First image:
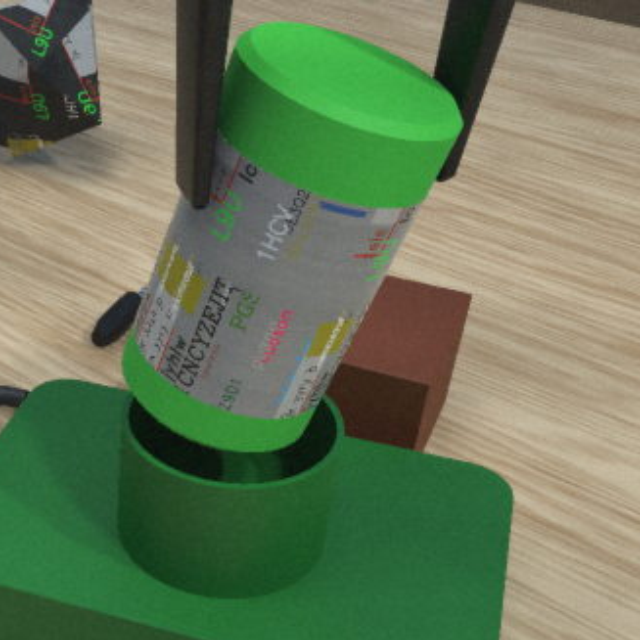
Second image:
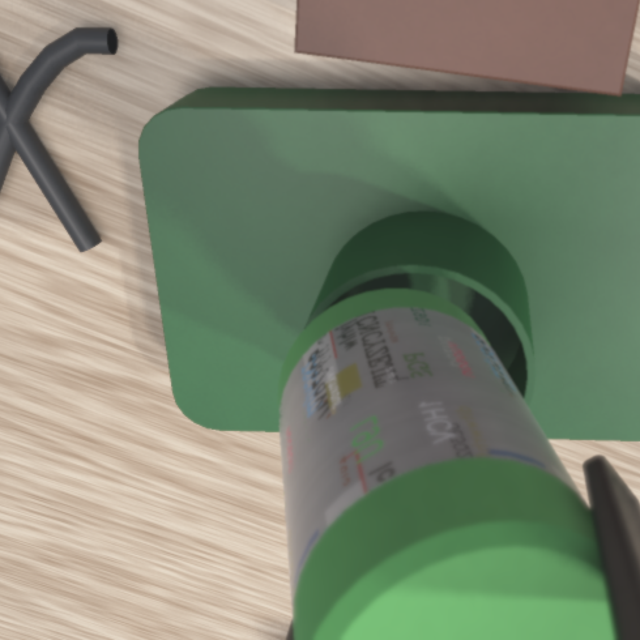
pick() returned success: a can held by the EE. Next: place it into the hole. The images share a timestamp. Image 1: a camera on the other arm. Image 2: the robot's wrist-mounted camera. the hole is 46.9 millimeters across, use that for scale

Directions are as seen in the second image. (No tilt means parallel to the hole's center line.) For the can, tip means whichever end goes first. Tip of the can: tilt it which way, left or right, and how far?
14° to the right

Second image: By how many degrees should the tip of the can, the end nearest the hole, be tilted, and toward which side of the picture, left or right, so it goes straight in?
14° to the right

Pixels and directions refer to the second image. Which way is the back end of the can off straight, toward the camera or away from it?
Toward the camera, by 5°.

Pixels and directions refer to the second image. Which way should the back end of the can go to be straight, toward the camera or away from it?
Away from the camera, by 5°.

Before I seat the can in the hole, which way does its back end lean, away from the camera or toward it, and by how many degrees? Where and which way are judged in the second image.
Toward the camera, by 5 degrees.

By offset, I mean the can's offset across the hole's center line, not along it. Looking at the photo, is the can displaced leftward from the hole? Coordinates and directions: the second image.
Yes
